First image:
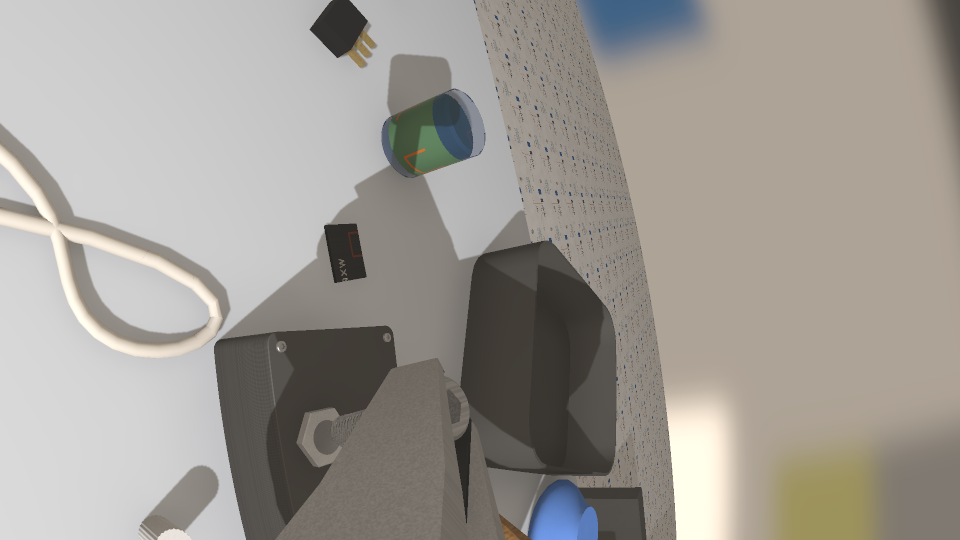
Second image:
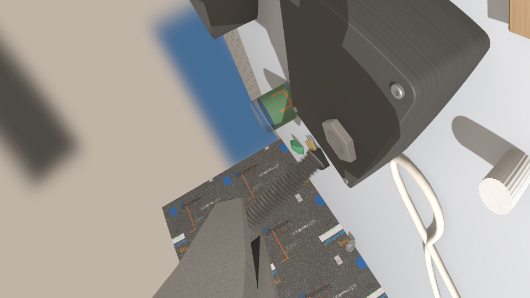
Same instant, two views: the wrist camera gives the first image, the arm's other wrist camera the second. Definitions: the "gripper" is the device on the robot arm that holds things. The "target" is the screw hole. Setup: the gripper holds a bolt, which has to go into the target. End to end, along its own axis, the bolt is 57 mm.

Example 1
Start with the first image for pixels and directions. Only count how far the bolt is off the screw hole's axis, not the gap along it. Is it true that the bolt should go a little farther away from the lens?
Yes
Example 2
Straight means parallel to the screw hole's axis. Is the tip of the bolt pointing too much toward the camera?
No
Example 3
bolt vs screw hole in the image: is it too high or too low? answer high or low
high
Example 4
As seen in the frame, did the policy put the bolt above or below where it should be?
Above
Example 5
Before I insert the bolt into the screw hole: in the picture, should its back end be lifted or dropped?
Dropped
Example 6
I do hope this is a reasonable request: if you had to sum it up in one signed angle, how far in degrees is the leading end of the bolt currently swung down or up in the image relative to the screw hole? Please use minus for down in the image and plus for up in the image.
-9°
